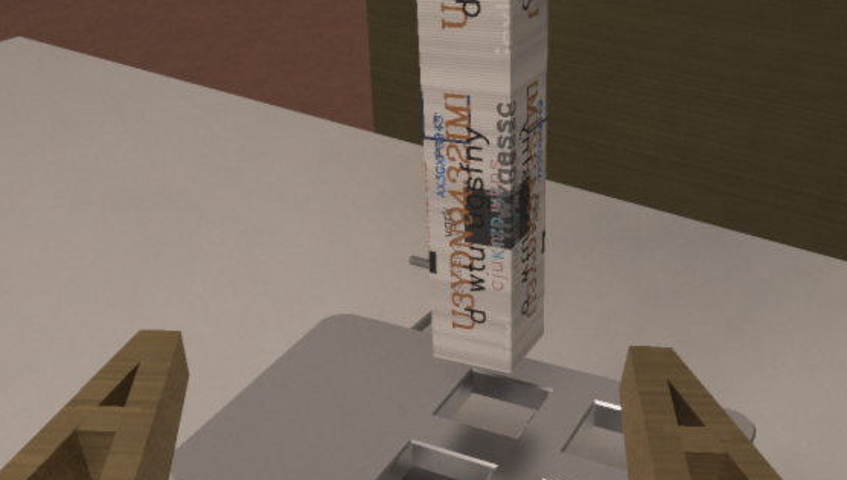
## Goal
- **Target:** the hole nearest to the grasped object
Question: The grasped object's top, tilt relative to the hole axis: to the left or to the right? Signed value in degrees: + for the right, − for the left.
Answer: -1

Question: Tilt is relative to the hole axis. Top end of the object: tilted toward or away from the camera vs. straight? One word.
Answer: away

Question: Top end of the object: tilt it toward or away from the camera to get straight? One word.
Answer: toward

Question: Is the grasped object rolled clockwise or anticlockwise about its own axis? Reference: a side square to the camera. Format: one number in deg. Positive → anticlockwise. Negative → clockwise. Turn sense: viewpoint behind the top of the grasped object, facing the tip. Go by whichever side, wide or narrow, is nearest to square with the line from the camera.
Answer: -25

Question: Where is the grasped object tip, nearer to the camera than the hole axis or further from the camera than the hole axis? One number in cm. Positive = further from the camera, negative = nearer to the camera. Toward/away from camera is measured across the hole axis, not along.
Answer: 0.1

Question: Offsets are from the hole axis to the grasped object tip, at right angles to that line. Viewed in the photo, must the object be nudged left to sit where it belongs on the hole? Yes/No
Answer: No

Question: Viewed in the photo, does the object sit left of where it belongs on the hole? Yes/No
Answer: Yes
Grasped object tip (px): x=489, y=345
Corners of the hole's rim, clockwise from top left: x=472, y=369, x=550, y=389, x=515, y=436, x=434, y=413
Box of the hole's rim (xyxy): [434, 369, 550, 436]
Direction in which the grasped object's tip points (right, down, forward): [0.06, 0.86, 0.50]
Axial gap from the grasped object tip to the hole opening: 1.3 cm
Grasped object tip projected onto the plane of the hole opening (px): x=489, y=399
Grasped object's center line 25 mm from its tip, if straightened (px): x=489, y=224
